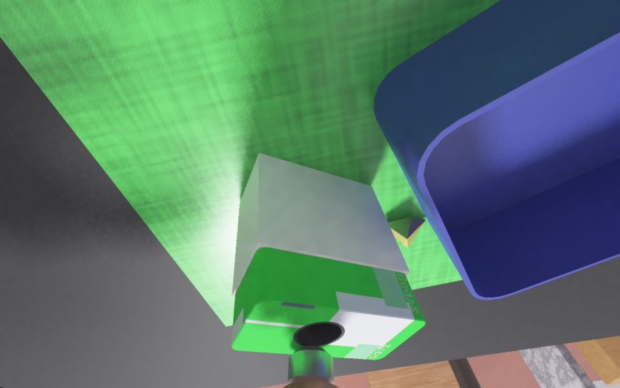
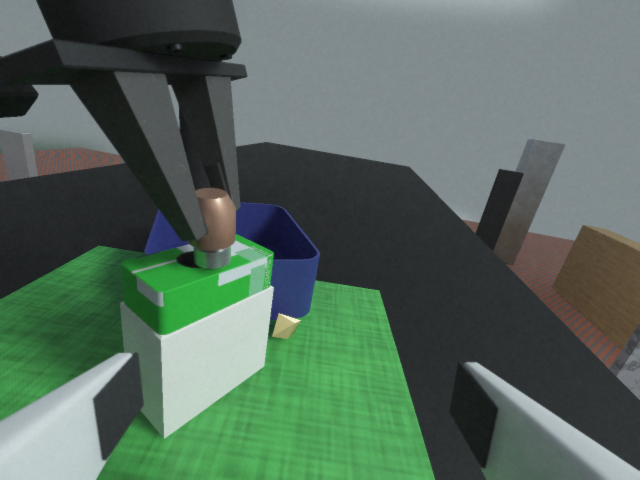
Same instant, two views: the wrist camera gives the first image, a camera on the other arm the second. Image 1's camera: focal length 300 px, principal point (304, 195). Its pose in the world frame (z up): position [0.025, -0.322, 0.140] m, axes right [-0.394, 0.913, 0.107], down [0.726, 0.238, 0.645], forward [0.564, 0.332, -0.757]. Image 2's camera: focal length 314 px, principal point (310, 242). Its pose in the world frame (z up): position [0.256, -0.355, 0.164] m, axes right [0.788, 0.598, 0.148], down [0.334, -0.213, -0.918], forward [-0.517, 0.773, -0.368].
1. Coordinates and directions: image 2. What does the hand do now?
Tilt the held plug's back end 3 degrees right and 6 degrees farther from the camera, pivoting on its tip. Move the held plug 7.7 mm left and 8.4 mm farther from the camera. Then push it straight in.
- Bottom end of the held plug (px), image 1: (310, 352)
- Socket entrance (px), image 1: (319, 334)
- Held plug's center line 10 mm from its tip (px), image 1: (310, 379)
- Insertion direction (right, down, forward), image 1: [-0.11, -0.65, 0.76]
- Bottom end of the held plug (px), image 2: (213, 263)
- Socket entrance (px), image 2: (197, 259)
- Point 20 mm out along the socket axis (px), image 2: (198, 222)
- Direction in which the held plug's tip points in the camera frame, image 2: [-0.12, 0.87, 0.47]
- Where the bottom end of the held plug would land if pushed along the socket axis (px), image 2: (212, 266)
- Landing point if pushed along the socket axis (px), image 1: (310, 347)
